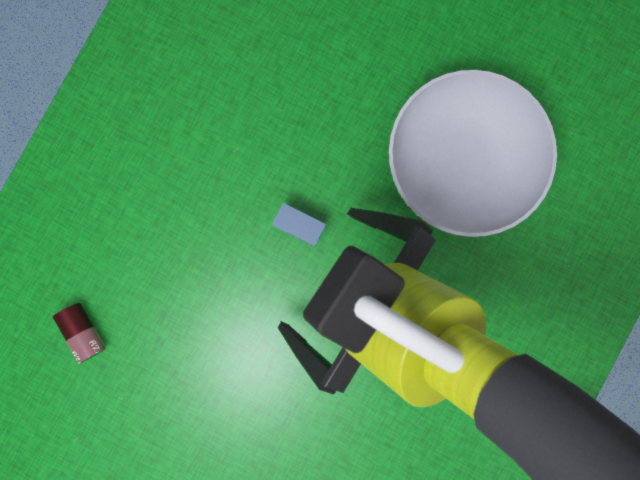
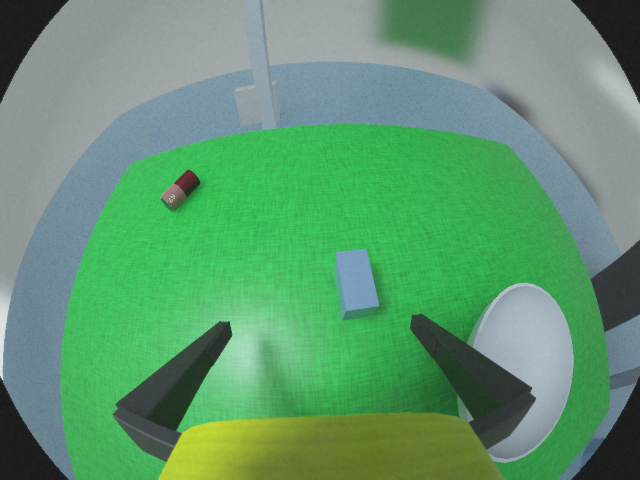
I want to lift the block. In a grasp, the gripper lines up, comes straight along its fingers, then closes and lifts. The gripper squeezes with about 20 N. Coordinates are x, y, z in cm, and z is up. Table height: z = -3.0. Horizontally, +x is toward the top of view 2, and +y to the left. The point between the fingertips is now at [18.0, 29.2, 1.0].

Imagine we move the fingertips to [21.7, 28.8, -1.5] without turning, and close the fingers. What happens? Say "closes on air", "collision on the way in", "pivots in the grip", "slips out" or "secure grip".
secure grip

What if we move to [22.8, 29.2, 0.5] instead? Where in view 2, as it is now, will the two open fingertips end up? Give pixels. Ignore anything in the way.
[244, 261] and [397, 256]

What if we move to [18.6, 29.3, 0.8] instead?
[232, 320] and [406, 314]

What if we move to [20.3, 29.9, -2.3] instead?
[243, 307] and [383, 302]
